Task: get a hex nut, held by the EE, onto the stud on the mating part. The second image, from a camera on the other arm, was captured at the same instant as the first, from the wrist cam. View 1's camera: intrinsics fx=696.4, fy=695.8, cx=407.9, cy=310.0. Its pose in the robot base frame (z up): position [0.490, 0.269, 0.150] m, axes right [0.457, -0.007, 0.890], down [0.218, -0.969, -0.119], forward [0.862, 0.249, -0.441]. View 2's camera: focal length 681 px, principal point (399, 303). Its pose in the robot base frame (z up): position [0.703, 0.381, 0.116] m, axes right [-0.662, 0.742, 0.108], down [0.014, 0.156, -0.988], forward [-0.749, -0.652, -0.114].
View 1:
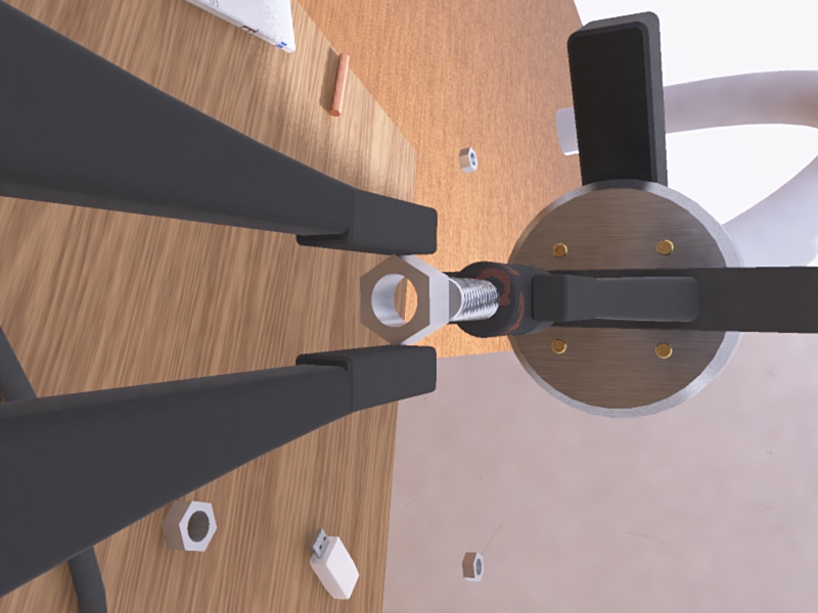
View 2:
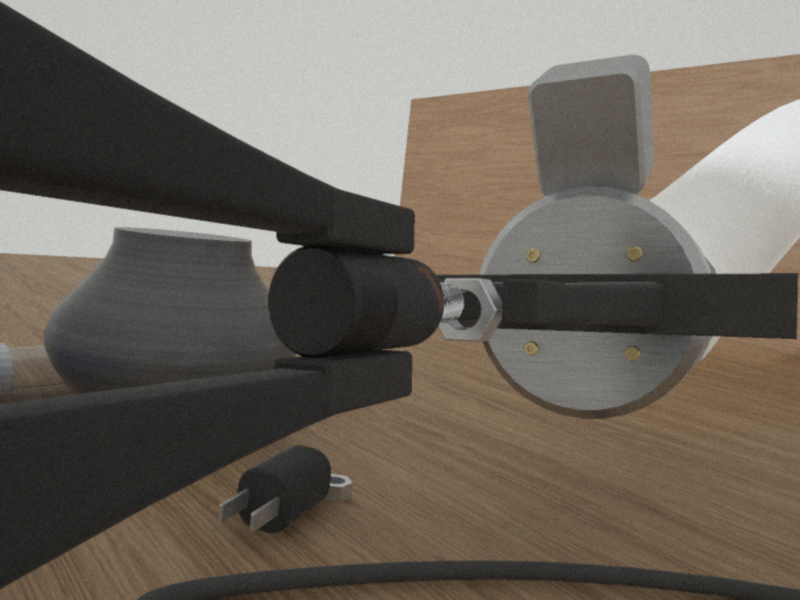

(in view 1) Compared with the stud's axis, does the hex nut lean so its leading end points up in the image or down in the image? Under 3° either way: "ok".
ok
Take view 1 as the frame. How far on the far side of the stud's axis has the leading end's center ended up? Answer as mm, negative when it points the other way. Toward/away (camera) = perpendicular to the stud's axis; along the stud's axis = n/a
1.3
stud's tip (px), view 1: (443, 299)
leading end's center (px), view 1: (415, 299)
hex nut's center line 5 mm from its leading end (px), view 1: (399, 300)
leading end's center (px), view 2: (461, 309)
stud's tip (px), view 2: (446, 302)
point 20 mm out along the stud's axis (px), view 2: (483, 303)
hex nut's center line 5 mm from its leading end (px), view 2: (470, 309)
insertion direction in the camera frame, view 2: [-0.47, 0.00, -0.88]
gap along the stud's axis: 7.7 mm
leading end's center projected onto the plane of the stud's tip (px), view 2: (446, 309)
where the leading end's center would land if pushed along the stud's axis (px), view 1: (436, 299)
